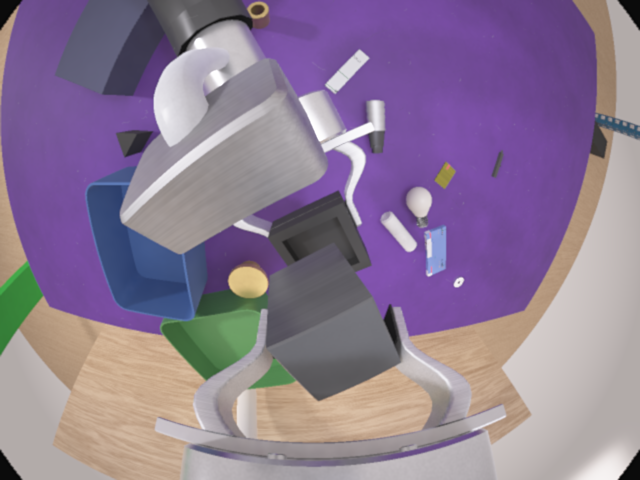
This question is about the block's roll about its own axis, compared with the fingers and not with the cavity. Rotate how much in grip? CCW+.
-26°
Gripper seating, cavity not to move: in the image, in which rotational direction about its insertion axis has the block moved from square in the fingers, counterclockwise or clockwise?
Counterclockwise
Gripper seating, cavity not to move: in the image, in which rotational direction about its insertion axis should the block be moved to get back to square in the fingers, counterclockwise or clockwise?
Clockwise
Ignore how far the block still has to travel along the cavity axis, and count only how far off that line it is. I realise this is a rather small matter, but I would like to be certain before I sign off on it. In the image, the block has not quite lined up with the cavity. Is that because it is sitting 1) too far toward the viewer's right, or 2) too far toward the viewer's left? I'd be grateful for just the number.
2
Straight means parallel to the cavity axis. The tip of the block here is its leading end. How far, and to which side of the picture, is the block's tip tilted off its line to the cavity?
8° to the left
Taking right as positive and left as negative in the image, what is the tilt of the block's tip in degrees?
-8°
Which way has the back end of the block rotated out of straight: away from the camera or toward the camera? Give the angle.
Toward the camera, 14°
